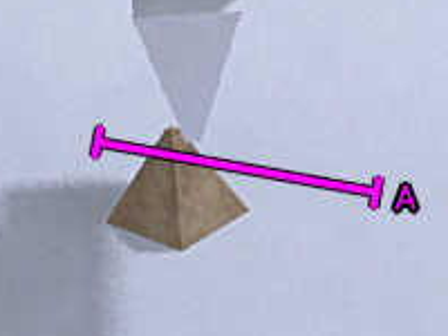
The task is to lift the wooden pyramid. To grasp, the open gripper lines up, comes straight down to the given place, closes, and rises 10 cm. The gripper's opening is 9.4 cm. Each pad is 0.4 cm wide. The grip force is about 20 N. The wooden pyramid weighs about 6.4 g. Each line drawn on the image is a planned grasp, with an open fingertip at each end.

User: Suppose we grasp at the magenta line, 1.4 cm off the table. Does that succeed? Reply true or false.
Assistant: false
